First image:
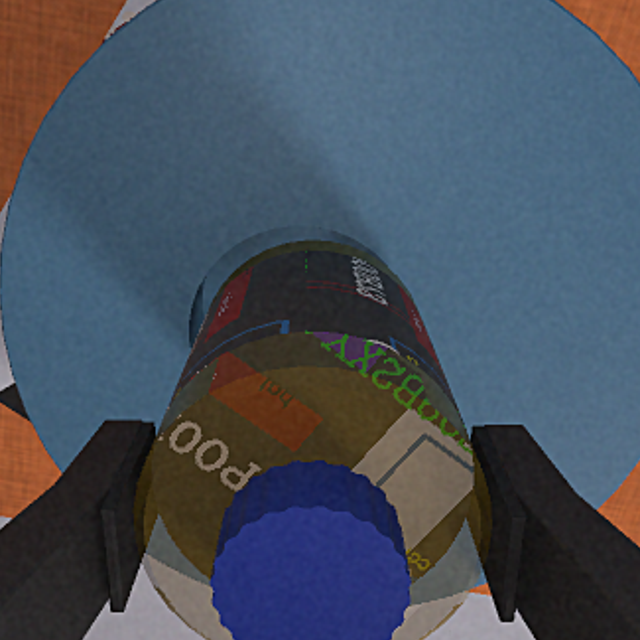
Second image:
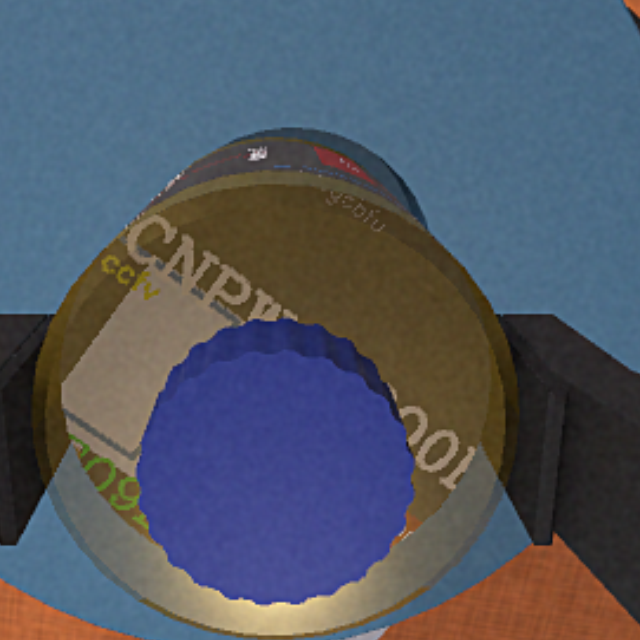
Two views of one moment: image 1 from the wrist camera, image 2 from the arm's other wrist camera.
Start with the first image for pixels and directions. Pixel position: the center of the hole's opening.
(299, 337)
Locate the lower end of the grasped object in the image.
(312, 346)
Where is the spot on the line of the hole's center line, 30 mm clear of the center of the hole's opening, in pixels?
(297, 384)
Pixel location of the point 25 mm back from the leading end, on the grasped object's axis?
(312, 387)
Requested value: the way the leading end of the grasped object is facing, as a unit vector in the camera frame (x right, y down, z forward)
[0.04, -0.38, 0.92]
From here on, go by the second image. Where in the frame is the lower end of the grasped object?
(275, 281)
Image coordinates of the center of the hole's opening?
(291, 274)
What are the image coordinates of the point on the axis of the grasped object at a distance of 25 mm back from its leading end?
(275, 312)
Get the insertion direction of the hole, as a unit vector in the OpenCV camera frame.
[0.00, -0.31, 0.95]
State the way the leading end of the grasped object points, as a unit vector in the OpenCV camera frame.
[0.00, -0.31, 0.95]
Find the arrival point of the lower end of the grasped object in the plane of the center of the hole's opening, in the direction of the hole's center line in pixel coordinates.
(275, 273)
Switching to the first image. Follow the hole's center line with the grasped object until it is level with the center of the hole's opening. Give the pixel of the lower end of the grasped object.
(312, 337)
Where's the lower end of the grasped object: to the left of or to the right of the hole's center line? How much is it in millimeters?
3.3 mm right
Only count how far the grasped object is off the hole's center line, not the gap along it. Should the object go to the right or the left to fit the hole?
It should go to the left.
